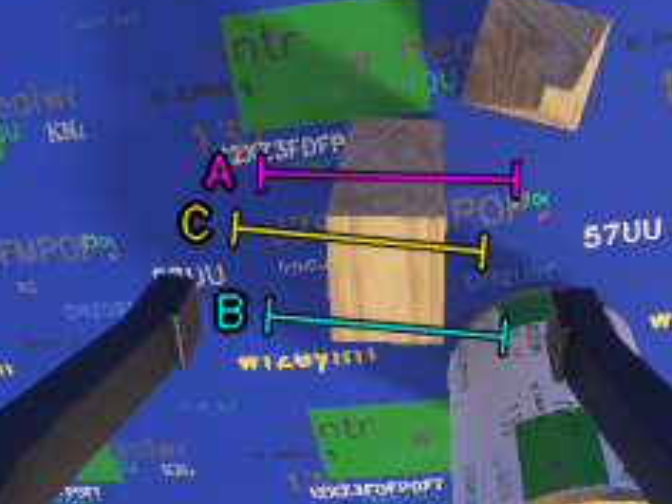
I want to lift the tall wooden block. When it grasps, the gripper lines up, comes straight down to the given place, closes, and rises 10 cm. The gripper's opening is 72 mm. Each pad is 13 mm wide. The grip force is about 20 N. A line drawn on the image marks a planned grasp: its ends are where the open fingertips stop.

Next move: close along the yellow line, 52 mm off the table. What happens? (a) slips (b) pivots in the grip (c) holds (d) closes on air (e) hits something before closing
c
